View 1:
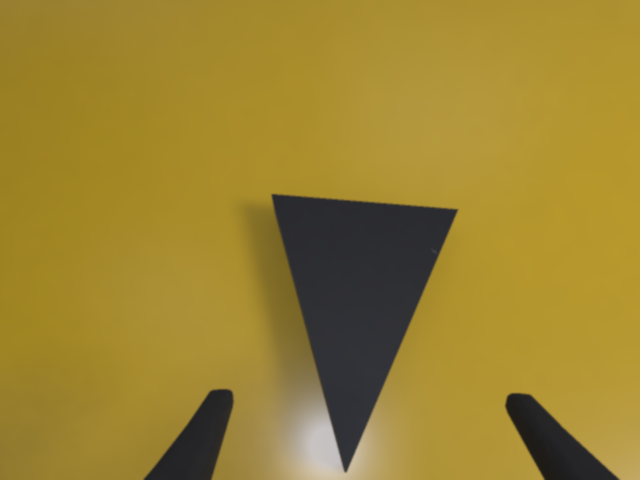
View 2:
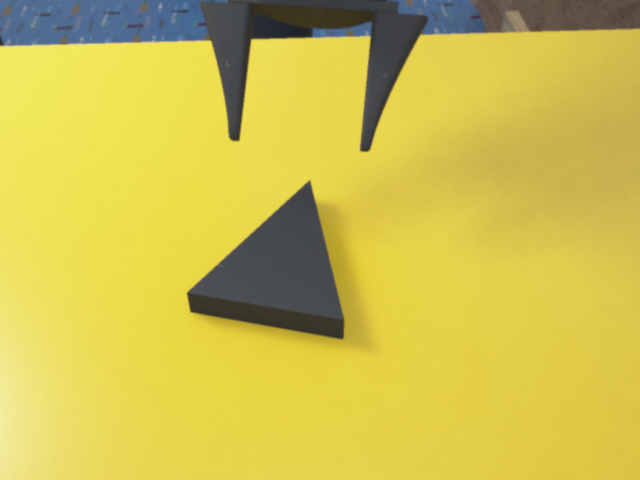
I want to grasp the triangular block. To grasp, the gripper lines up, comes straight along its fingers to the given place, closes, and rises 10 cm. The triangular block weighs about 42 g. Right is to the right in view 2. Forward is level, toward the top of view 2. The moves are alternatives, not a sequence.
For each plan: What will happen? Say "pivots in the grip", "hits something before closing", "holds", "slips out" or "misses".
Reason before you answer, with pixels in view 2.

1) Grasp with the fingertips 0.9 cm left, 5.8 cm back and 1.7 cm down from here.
Open fingertips: (212, 247) and (344, 259)
Their height above the table: 3.0 cm
Way in: clear.
Between the pads: nothing. They close 1.8 cm to the side of it.
Answer: misses

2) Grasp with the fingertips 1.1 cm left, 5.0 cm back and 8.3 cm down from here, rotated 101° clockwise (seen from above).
Open fingertips: (257, 376) and (297, 290)
Their height above the table: -3.6 cm
Way in: a finger hits the table at (348, 361).
Answer: hits something before closing

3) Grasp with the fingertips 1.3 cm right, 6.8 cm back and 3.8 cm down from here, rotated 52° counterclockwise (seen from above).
Open fingertips: (277, 337) and (369, 268)
Their height above the table: 0.8 cm
Way in: clear.
The fingers overlap it by 1.2 cm from their tips.
They meet a corner or a slope.
That's too steep for friction to hold.
Answer: slips out

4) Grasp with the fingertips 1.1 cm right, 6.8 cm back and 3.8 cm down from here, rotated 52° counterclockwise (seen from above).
Open fingertips: (272, 336) and (365, 267)
Their height above the table: 0.9 cm
Way in: clear.
The fingers overlap it by 1.2 cm from their tips.
They meet a corner or a slope.
That's too steep for friction to hold.
Answer: slips out

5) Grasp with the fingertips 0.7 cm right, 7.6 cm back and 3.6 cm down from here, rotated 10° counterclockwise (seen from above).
Open fingertips: (245, 314) and (377, 308)
Their height above the table: 1.0 cm
Way in: a finger hits the triangular block at (242, 297).
Answer: hits something before closing

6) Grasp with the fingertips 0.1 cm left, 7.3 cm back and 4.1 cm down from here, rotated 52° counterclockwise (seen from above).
Open fingertips: (244, 350) and (339, 279)
Their height above the table: 0.6 cm
Way in: a finger hits the triangular block at (322, 253).
Answer: hits something before closing

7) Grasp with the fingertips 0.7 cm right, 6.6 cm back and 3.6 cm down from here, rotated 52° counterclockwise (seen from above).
Open fingertips: (263, 330) and (356, 262)
Their height above the table: 1.1 cm
Way in: clear.
The fingers overlap it by 0.9 cm from their tips.
They meet a corner or a slope.
That's too steep for friction to hold.
Answer: slips out
